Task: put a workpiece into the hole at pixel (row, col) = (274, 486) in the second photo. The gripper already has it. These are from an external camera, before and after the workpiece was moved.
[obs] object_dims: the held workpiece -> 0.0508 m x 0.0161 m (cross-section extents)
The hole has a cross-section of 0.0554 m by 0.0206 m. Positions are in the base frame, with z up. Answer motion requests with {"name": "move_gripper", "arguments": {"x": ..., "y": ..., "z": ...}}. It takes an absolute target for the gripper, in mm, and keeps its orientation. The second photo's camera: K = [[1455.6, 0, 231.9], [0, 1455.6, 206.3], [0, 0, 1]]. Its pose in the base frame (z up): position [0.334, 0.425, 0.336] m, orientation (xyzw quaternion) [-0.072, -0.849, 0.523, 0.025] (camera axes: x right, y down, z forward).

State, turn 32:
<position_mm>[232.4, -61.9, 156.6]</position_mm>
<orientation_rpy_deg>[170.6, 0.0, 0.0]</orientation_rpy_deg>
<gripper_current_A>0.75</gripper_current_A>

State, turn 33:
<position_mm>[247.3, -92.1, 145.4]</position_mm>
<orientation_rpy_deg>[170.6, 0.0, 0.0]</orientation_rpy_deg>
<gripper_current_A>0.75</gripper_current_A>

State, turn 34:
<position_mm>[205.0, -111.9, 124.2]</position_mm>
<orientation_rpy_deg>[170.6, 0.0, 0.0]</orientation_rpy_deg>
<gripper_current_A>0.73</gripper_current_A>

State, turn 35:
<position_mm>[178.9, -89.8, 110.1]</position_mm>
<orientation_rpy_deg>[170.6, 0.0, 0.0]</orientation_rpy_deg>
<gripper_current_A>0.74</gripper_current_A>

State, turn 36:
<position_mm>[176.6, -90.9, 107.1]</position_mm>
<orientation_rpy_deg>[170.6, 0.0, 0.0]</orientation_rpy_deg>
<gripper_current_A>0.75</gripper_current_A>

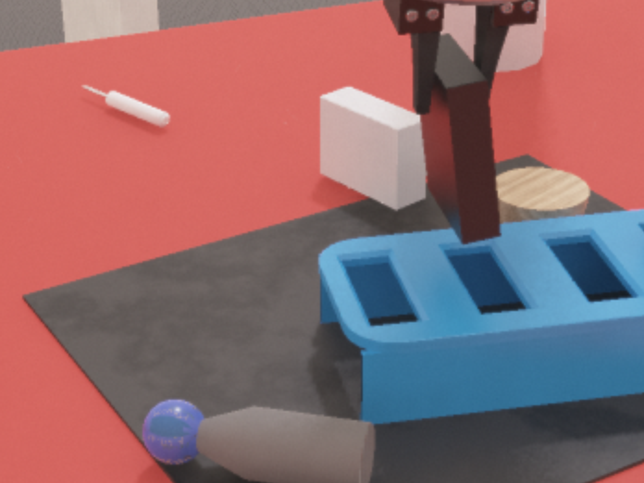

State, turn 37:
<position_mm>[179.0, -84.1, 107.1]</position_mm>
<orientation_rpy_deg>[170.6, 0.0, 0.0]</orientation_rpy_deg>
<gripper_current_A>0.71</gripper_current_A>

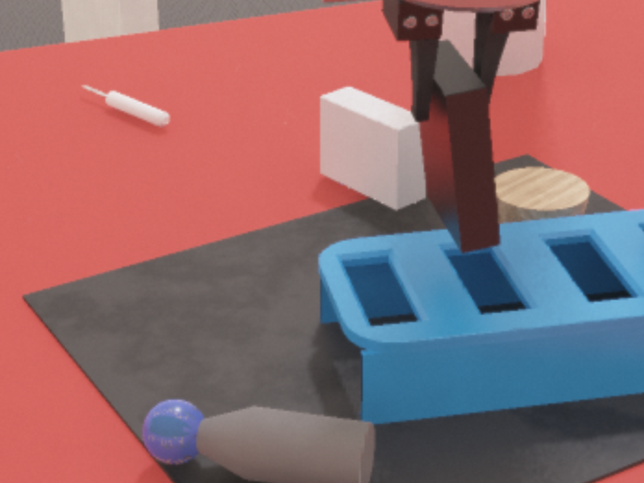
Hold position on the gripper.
{"name": "move_gripper", "arguments": {"x": 179.0, "y": -84.1, "z": 107.1}}

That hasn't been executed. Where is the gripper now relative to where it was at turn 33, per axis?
[-68.3, 8.0, -38.3]
